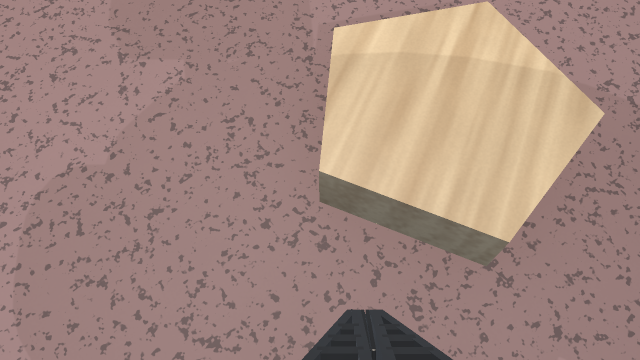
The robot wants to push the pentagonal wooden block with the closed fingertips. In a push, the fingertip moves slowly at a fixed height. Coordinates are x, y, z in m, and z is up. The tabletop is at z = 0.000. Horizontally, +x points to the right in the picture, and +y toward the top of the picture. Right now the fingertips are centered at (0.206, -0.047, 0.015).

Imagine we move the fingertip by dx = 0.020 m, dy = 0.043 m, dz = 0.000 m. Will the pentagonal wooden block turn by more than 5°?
No.
